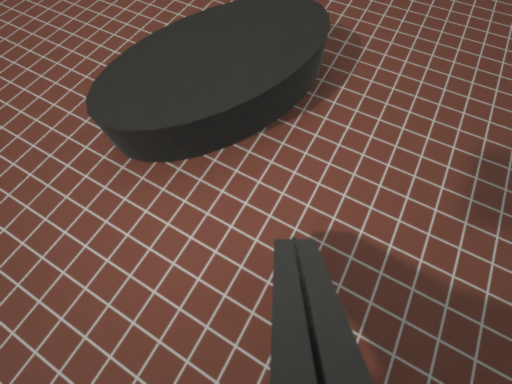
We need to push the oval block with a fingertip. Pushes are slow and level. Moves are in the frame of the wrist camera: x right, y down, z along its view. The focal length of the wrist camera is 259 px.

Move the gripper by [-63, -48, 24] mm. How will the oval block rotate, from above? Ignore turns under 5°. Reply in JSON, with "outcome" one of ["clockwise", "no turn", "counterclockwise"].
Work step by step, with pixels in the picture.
The push goes from [293, 247] to [135, 121].
In the picture, it goes mostly left.
The center of mass is at [221, 73].
The push's line passes below the center of mass.
Pushing left, below the center of mass, turns it clockwise.
Answer: {"outcome": "clockwise"}
